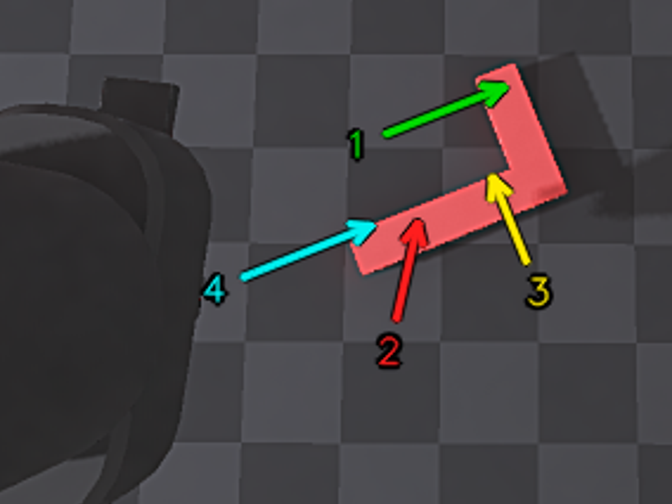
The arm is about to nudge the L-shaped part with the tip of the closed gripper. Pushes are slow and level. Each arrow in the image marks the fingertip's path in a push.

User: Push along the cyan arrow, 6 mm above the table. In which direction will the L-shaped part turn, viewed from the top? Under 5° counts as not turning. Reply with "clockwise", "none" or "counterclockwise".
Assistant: none
